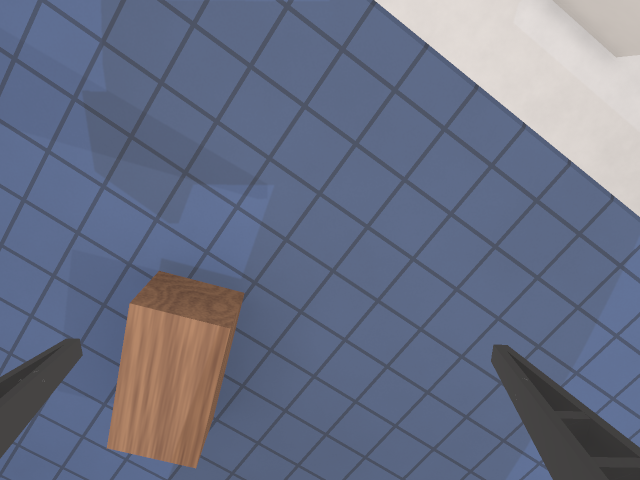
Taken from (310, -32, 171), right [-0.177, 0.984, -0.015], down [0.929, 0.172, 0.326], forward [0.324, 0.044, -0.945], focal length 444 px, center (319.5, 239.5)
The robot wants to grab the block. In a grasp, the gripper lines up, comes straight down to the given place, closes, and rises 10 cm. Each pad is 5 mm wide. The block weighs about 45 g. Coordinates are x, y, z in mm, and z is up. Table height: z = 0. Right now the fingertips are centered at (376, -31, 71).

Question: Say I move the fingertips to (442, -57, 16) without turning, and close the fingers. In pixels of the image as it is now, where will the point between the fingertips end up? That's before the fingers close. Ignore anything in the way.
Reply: (211, 399)

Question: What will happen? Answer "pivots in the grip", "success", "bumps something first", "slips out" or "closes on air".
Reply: success
